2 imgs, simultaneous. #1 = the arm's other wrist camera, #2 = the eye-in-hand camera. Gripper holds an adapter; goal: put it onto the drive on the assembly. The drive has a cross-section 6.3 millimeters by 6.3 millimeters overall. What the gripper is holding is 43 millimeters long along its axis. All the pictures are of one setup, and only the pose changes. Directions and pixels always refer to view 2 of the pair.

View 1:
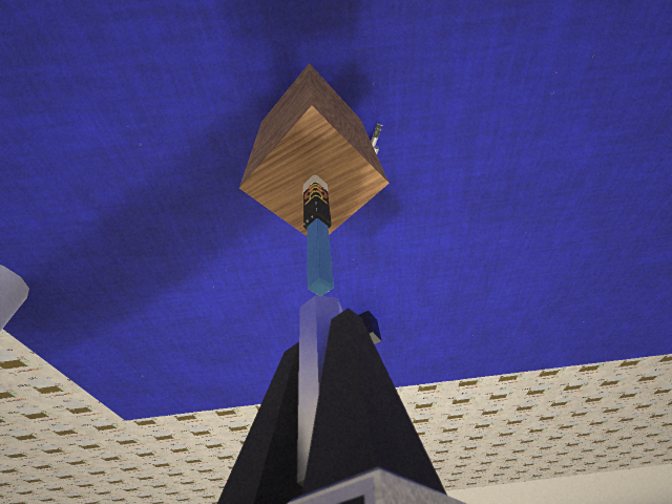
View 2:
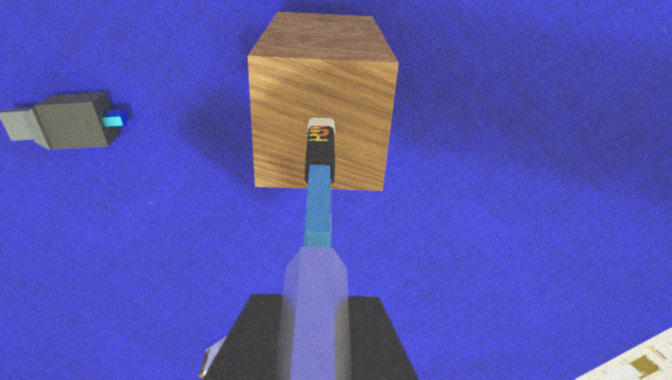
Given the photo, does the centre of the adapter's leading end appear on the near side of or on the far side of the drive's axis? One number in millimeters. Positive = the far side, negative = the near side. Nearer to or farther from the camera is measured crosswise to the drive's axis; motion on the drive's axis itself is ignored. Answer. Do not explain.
0.0
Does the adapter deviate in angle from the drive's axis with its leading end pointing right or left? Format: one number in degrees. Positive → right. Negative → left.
0.0
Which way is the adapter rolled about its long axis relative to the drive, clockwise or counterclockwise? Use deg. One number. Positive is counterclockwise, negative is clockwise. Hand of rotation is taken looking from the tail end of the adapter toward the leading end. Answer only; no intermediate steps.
0.0
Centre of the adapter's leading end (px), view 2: (316, 267)
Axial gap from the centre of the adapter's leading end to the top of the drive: 7.9 mm

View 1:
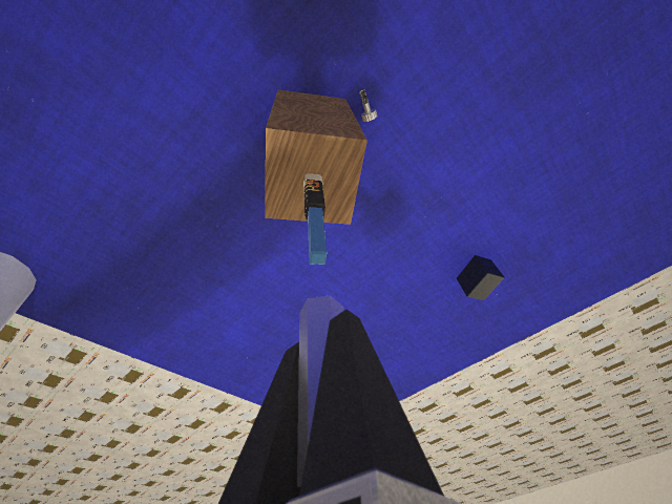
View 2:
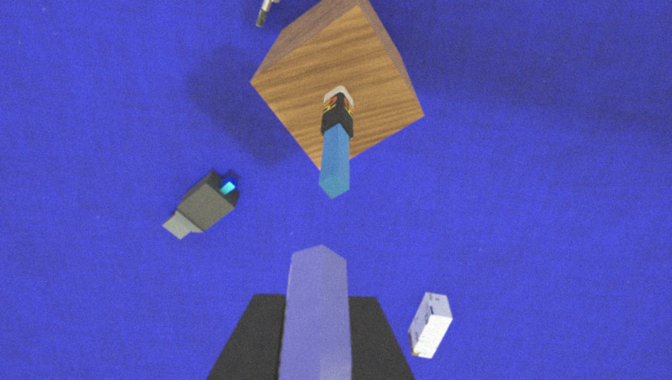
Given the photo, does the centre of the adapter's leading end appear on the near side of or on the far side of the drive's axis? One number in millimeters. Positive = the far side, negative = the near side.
2.9
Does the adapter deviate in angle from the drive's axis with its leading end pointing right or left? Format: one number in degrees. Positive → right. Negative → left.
-2.2
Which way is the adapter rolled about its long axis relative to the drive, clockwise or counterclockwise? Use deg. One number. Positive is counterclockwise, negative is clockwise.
-14.9
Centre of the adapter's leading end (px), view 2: (317, 267)
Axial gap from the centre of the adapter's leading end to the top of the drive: 28.9 mm

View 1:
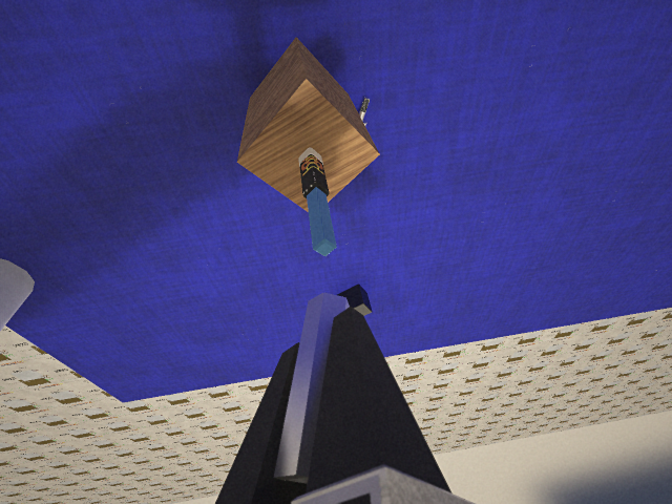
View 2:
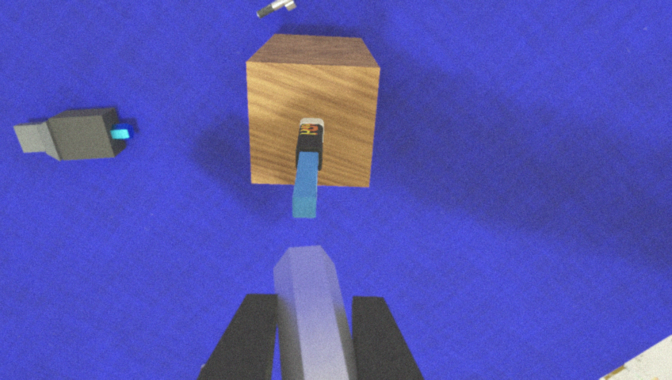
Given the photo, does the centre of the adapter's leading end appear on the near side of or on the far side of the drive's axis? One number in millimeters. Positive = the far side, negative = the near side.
0.5
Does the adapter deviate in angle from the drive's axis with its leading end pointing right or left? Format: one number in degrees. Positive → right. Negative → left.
-9.8
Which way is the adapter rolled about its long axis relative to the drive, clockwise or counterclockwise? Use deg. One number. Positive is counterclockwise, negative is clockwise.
0.0
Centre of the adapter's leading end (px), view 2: (303, 265)
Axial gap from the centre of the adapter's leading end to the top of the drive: 24.2 mm

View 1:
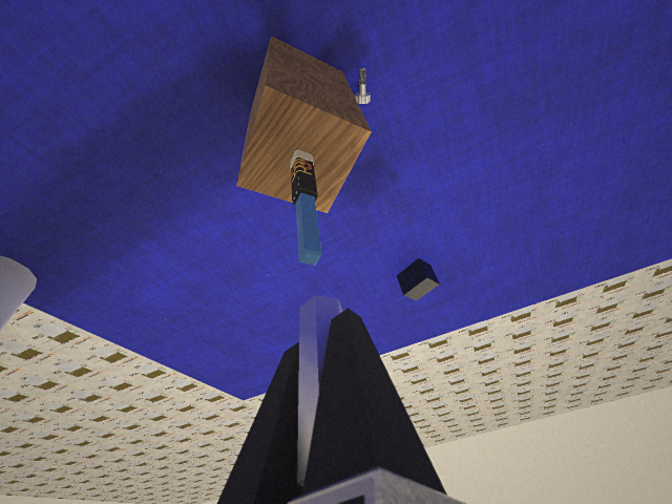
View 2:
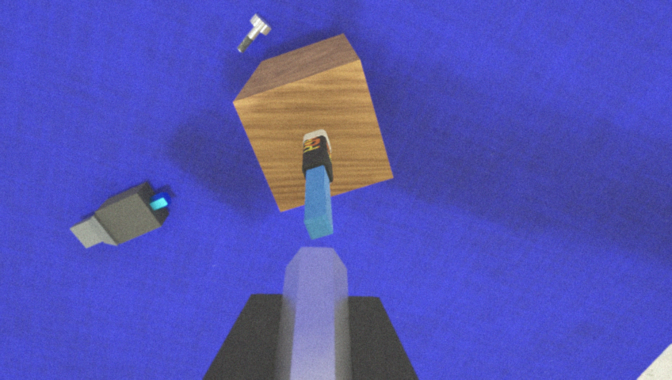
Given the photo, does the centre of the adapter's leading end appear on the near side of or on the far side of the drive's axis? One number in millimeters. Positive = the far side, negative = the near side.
-2.3
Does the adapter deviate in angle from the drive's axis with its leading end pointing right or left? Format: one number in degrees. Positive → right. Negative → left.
1.7
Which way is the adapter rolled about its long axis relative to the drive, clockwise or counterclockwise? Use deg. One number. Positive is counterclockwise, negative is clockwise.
-20.3
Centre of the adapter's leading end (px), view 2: (316, 267)
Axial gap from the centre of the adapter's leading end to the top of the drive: 20.0 mm
